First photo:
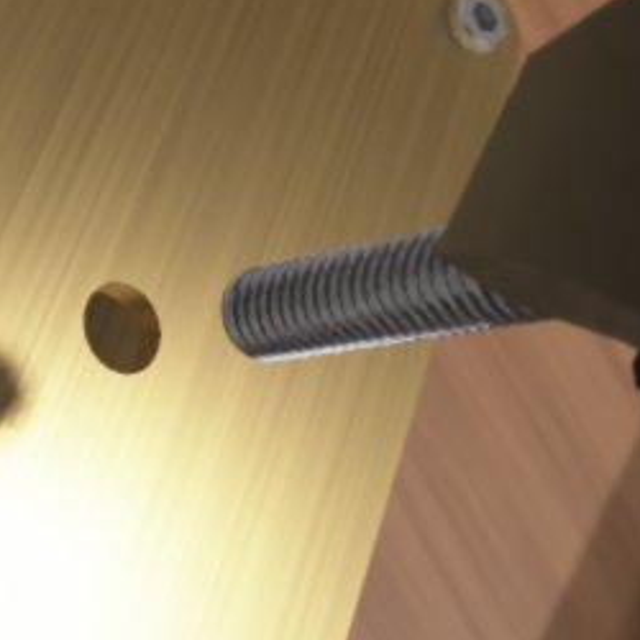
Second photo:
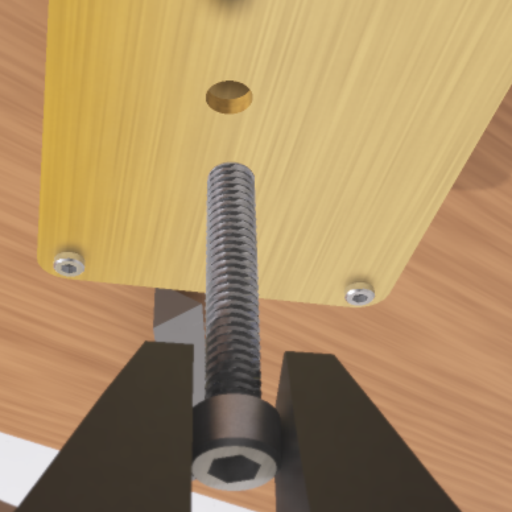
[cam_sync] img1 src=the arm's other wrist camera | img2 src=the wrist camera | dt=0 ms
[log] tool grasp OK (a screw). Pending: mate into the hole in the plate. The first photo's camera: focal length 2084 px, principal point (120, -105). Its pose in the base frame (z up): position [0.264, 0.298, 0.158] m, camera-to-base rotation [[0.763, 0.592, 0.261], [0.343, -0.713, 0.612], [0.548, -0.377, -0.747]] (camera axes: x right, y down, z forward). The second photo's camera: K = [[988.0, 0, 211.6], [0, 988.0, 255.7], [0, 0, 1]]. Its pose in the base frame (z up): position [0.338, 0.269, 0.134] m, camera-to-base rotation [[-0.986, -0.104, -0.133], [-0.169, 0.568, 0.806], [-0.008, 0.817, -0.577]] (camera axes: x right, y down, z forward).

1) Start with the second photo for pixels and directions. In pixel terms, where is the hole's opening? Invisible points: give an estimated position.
(229, 97)

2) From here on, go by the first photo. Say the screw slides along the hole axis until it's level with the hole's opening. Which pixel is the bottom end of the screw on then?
(111, 369)

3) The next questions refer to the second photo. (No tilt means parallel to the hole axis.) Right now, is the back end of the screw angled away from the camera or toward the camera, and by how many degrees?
Toward the camera, 8 degrees

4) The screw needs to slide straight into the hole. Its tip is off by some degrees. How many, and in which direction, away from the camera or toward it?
8 degrees, away from the camera.

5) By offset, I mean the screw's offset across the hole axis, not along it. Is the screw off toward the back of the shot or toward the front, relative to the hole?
Toward the front

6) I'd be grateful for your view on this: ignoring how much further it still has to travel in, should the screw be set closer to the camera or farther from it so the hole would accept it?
farther

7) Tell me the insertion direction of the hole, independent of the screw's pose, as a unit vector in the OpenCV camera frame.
[0.01, -0.82, 0.58]

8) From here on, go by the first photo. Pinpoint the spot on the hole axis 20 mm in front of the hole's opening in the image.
(298, 256)

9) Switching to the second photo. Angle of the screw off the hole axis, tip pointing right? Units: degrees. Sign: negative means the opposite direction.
0

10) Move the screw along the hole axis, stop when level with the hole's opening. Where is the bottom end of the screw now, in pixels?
(230, 80)

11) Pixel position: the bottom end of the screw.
(230, 178)

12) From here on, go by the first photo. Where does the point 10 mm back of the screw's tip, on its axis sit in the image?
(354, 297)

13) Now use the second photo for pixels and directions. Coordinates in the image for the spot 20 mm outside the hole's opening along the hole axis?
(229, 213)

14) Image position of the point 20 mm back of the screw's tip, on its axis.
(232, 300)

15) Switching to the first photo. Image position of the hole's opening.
(122, 328)

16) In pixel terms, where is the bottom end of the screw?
(258, 314)

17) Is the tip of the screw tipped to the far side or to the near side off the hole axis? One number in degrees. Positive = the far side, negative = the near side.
5

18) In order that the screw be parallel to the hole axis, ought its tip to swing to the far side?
No
